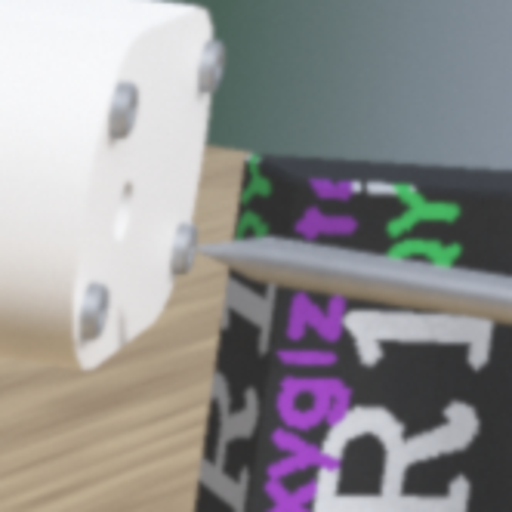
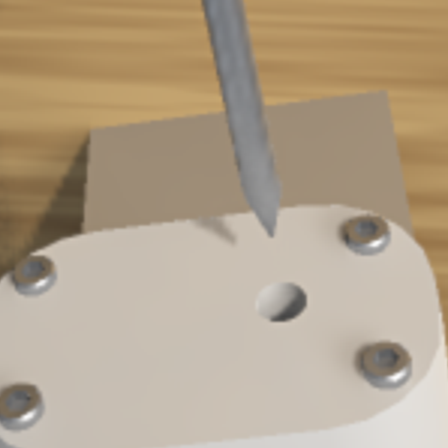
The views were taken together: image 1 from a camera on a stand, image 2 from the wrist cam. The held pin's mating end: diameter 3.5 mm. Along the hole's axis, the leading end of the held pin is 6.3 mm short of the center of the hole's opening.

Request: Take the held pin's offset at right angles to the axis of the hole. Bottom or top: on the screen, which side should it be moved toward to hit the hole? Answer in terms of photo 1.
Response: top
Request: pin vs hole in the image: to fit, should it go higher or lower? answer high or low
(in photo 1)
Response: high
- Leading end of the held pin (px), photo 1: (198, 248)
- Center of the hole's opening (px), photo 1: (124, 210)
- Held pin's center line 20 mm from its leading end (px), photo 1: (448, 290)
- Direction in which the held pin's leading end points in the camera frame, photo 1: [-0.99, -0.16, 0.00]
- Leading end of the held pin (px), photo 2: (271, 235)
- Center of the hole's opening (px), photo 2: (281, 301)
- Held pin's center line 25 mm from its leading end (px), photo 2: (225, 13)
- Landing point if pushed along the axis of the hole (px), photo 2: (281, 284)
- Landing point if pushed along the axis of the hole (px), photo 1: (119, 237)
